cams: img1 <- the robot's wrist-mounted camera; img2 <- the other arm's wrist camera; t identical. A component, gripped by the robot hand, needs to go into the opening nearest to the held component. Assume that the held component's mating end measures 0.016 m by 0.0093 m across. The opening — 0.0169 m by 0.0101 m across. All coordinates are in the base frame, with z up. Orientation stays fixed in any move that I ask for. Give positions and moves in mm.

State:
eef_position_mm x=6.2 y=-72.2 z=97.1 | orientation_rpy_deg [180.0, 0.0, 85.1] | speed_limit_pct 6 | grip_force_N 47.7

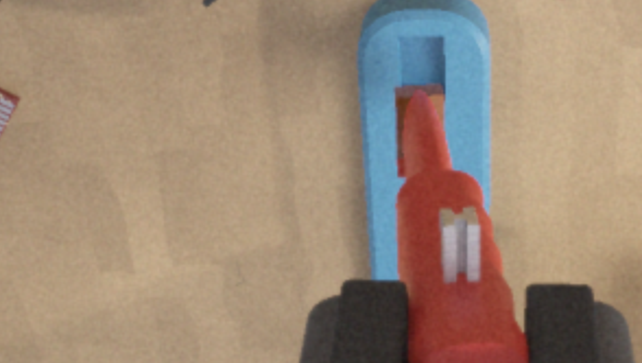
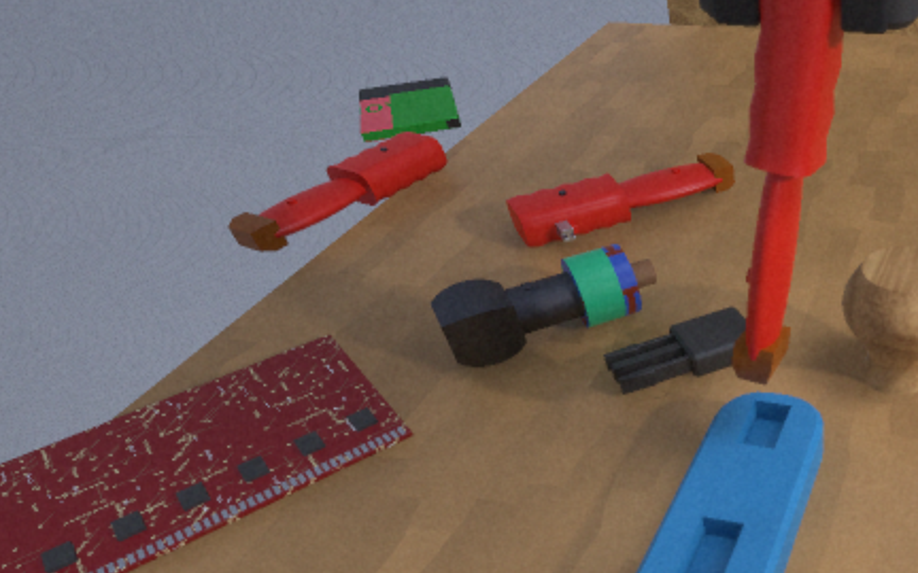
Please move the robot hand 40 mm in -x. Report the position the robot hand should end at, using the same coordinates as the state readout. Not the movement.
x=-33.8 y=-72.2 z=97.1
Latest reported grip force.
47.7 N
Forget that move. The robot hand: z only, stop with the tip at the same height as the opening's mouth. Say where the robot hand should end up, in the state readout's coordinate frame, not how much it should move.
x=6.2 y=-72.2 z=80.6
